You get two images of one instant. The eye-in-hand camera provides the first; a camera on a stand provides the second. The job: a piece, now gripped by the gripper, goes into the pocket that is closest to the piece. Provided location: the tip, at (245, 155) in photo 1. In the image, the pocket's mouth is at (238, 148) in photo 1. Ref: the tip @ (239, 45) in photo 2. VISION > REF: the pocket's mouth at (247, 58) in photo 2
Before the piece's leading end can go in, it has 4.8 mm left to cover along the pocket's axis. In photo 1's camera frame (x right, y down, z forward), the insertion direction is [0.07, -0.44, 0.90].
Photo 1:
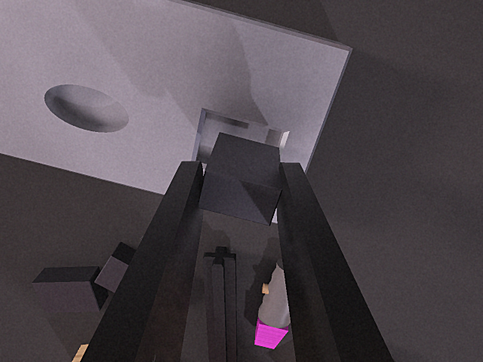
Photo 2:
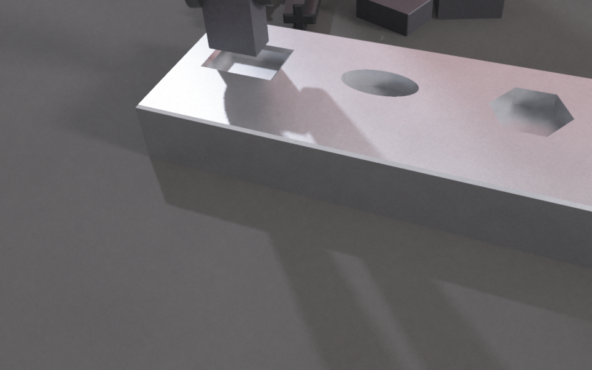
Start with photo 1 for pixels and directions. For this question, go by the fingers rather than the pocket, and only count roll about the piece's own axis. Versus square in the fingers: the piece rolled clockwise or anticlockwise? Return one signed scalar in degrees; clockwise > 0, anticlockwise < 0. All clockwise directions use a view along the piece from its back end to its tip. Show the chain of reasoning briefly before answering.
Across its tip, its midline runs from (215, 147) to (274, 162)
Square in the fingers, that would run from (215, 154) to (275, 156)
So it's rolled about 13° clockwise
Answer: 13
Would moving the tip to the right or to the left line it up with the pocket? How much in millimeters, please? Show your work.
Tip at (245, 155), pocket at (238, 148)
Gap along the axis ≈ 4.8 mm
Pushed straight in, it lands at (246, 149)
Its miss has a component of 7.9 px to the right
Scale that way ≈ 3.29 px/mm
Offset = 7.9 / 3.29 = 2.4 mm
Answer: Left, 2.4 mm
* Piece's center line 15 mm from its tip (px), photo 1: (241, 177)
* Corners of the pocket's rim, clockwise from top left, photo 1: (205, 113), (283, 134), (268, 181), (194, 162)
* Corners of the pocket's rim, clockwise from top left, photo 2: (227, 40), (289, 51), (269, 77), (205, 64)
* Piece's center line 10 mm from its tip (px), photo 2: (235, 18)
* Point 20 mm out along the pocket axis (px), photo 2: (240, 4)
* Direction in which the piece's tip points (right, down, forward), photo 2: [0.06, 0.72, 0.69]
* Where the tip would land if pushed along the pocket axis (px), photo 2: (240, 57)
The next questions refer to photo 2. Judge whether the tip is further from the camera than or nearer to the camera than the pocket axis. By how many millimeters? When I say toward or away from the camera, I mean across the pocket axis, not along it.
Further, 0.8 mm
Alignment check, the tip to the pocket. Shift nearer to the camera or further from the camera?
Nearer
